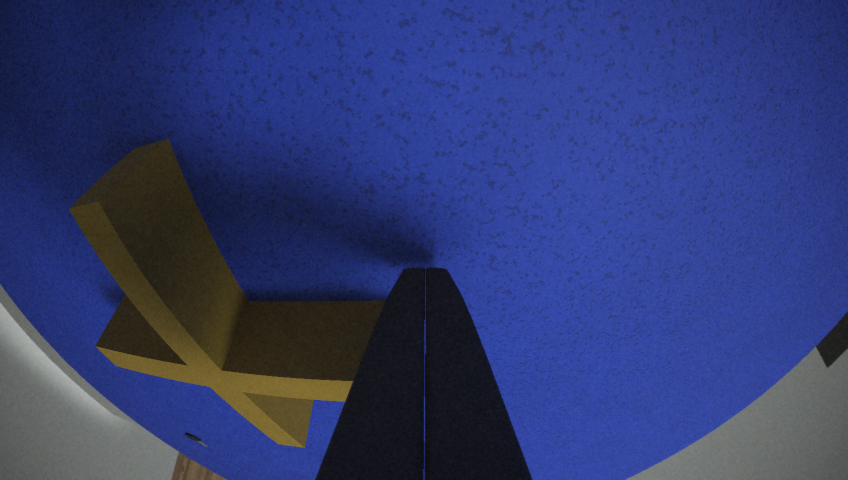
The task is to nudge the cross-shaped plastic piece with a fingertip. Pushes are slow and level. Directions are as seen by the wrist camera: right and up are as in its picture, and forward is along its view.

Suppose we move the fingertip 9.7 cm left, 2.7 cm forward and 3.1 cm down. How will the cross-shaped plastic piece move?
It slides along with almost no turn.

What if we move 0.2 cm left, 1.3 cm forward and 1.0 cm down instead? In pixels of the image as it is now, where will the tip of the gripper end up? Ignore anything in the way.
(421, 297)
